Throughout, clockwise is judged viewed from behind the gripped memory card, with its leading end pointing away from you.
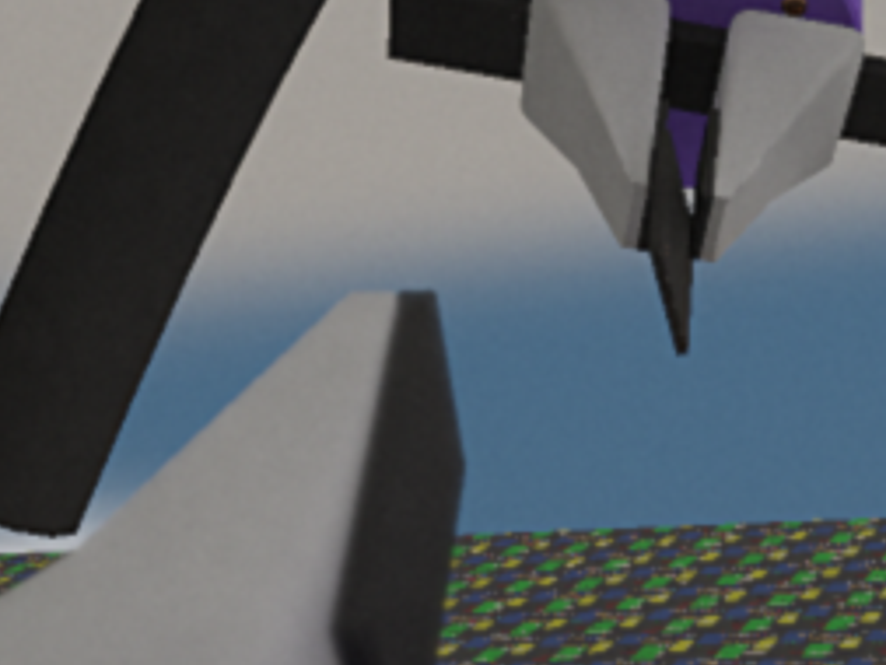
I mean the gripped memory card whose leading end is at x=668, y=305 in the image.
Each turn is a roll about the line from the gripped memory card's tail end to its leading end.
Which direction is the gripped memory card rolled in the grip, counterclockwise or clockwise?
Clockwise
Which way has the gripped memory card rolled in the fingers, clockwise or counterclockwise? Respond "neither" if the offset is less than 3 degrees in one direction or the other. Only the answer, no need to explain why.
Clockwise
